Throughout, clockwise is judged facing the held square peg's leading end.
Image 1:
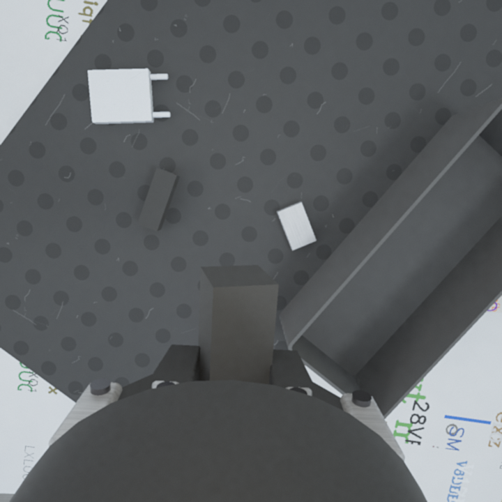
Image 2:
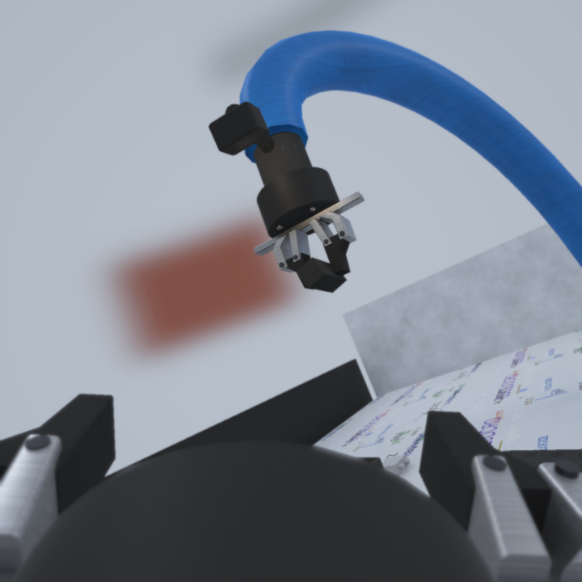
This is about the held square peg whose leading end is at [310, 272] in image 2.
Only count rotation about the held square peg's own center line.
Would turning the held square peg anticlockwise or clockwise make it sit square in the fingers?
clockwise
